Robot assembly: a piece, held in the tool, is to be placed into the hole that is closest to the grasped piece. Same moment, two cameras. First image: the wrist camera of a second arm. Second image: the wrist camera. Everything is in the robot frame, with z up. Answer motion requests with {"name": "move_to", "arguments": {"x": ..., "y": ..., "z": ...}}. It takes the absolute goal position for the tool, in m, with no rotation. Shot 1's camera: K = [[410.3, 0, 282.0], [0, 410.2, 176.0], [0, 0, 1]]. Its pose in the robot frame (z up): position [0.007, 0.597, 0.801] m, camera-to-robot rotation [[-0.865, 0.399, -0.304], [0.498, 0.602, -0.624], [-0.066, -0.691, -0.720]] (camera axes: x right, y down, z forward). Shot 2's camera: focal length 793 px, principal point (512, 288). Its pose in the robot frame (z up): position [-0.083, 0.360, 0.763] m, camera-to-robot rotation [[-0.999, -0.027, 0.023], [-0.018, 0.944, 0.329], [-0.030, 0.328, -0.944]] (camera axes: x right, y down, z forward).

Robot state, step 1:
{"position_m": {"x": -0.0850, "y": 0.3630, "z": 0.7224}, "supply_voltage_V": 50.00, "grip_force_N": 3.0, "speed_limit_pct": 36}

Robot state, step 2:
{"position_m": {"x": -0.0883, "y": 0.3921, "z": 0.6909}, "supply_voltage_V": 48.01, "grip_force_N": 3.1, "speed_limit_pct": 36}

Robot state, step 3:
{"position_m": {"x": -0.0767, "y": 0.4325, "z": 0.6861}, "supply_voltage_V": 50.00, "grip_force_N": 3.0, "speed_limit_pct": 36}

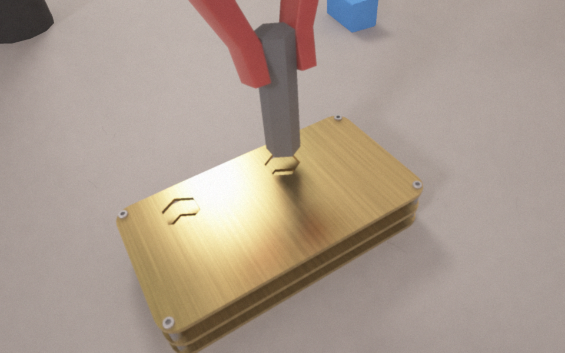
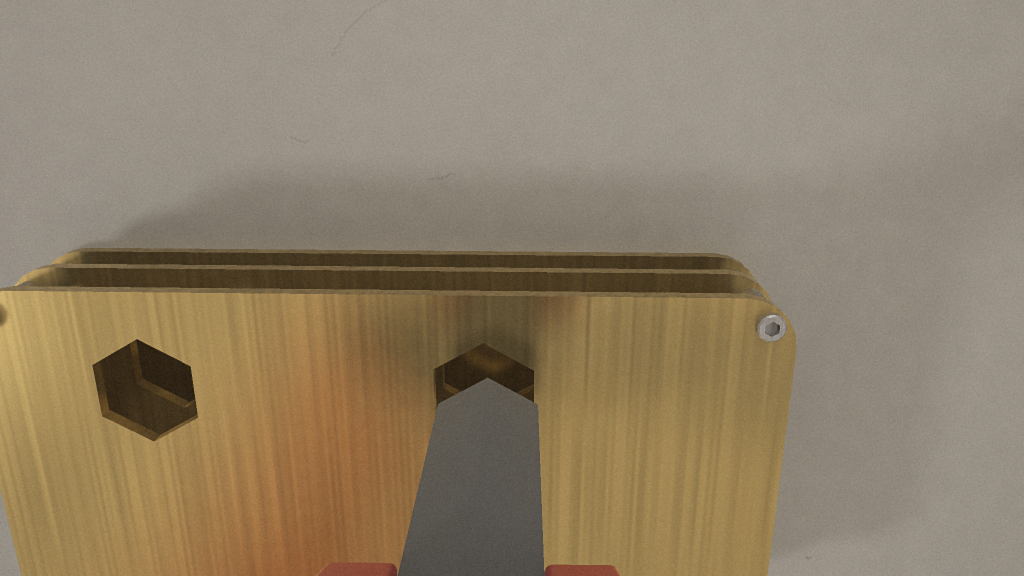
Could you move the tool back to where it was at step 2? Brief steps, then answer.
Now at {"x": -0.0767, "y": 0.4325, "z": 0.6861}
Move by {"x": -0.0116, "y": -0.0404, "z": 0.0048}
x: -0.0767 - 0.0116 = -0.0883
y: 0.4325 - 0.0404 = 0.3921
z: 0.6861 + 0.0048 = 0.6909
Answer: {"name": "move_to", "arguments": {"x": -0.0883, "y": 0.3921, "z": 0.6909}}
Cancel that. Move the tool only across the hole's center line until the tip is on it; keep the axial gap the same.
{"name": "move_to", "arguments": {"x": -0.0751, "y": 0.4322, "z": 0.6861}}
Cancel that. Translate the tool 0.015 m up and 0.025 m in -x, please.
{"name": "move_to", "arguments": {"x": -0.1017, "y": 0.4325, "z": 0.7011}}
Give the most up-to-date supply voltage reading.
50.00 V
